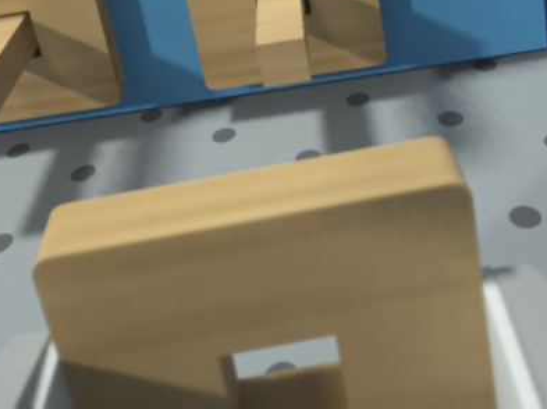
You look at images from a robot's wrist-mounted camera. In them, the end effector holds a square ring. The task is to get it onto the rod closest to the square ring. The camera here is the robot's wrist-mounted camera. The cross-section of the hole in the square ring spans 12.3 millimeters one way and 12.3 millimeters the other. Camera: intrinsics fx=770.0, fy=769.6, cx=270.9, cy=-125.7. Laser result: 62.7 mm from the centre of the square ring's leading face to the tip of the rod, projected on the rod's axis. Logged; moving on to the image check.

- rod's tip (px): (283, 62)
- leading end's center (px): (281, 328)
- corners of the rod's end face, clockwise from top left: (255, 45), (303, 37), (311, 80), (264, 87)
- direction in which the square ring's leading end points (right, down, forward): [-0.06, -0.27, 0.96]
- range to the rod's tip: 15.4 cm
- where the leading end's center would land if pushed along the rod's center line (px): (277, 55)
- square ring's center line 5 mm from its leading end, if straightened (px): (281, 367)
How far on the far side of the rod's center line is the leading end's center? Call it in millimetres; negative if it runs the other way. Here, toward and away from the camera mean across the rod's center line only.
-1.6
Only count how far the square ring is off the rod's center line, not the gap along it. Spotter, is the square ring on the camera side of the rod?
Yes
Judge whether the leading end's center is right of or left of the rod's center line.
left
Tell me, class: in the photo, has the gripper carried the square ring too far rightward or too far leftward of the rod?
It has carried it too far leftward.
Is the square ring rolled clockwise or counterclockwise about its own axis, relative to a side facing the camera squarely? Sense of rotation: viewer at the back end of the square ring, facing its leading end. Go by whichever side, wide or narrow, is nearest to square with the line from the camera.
counterclockwise
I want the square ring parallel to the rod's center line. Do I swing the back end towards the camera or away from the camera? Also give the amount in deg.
0°
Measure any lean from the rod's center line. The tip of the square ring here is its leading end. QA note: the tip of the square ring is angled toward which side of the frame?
Left
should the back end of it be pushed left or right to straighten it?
left
